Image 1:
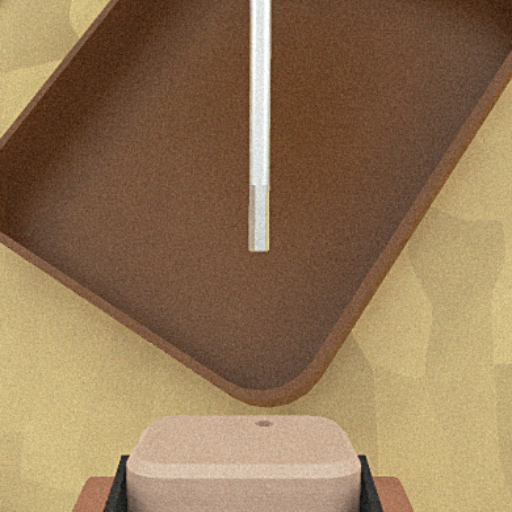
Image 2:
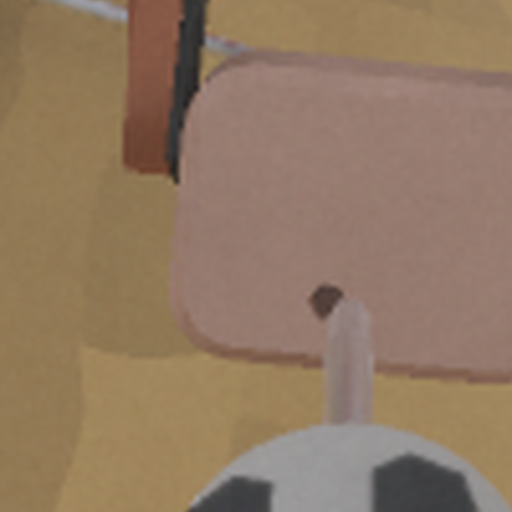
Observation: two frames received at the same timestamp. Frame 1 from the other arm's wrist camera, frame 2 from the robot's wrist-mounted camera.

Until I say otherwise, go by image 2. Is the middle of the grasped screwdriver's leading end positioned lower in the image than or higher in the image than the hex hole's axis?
higher

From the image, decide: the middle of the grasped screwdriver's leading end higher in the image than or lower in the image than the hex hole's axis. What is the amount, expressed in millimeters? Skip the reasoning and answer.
4.8 mm higher

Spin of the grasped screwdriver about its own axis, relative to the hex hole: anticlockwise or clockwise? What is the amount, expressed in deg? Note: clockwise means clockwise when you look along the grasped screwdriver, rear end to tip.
Can't tell exactly from this view: probably between 4° clockwise and 29° anticlockwise. A closer look or another angle would help.

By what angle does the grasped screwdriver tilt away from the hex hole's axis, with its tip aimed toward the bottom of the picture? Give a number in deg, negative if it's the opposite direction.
-1
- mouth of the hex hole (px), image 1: [264, 423]
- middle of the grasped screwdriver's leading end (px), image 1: [258, 251]
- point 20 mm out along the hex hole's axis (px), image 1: [265, 307]
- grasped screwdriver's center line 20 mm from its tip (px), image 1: [259, 119]
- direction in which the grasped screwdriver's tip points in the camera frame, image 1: [-0.01, 1.00, 0.10]
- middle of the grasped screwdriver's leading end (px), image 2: [349, 317]
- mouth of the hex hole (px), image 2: [328, 302]
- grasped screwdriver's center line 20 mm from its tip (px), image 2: [349, 389]
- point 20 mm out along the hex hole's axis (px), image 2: [326, 354]
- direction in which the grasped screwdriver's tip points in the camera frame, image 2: [-0.03, -0.09, 1.00]
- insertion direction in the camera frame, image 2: [-0.04, -0.06, 1.00]
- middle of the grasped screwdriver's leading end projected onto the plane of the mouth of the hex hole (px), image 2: [349, 246]
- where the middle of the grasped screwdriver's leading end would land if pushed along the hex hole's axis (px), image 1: [257, 433]

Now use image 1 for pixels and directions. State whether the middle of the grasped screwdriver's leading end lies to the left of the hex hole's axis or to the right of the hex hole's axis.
left

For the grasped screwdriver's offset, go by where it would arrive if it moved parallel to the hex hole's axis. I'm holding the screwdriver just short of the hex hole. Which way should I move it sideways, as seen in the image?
Right.
